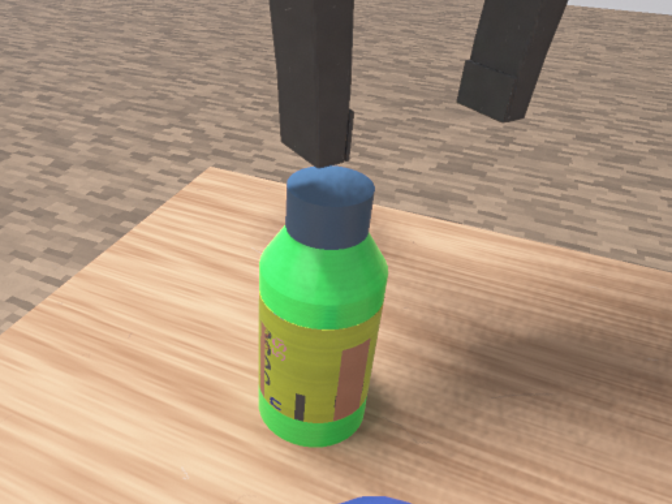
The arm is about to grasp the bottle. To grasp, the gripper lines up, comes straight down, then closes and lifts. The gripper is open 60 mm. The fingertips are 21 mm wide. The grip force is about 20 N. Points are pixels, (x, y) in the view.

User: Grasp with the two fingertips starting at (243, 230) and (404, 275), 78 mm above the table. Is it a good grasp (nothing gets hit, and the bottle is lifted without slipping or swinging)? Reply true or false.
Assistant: true
